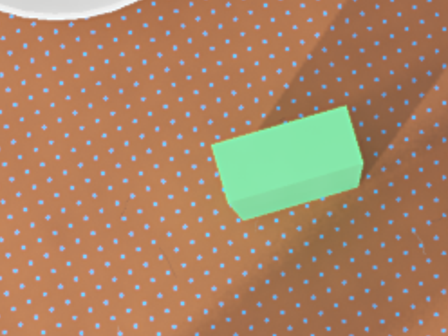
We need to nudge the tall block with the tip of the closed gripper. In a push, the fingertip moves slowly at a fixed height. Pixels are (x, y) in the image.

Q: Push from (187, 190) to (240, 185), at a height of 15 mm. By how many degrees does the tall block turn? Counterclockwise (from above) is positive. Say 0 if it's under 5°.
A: 0
